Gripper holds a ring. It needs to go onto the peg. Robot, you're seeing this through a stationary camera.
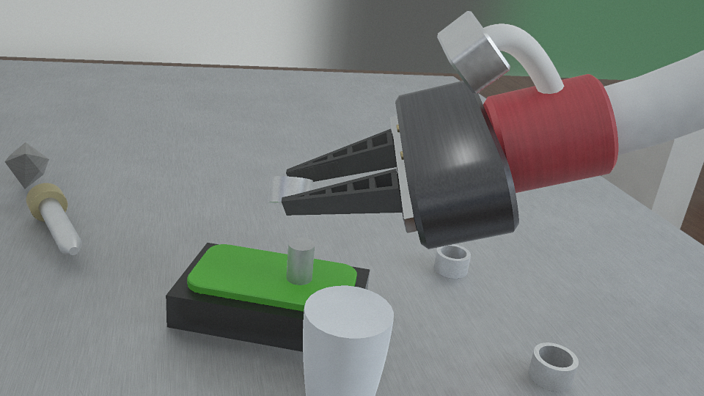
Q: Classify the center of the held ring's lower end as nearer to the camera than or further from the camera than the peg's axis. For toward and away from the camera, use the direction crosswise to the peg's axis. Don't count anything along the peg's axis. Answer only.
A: Further
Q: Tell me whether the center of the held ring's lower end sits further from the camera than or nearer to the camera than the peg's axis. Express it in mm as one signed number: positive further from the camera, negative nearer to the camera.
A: 6.5
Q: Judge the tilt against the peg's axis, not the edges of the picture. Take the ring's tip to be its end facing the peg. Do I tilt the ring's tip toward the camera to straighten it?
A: No.
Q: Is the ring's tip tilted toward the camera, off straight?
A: Yes.
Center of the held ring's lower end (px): (289, 204)
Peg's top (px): (301, 244)
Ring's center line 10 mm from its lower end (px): (290, 188)
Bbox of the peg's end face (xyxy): [288, 237, 314, 250]
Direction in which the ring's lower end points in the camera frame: [-0.07, 0.99, -0.08]
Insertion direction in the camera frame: [-0.10, 0.91, 0.41]
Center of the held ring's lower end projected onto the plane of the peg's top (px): (287, 238)
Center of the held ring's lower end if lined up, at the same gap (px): (304, 210)
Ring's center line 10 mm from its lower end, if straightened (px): (290, 189)
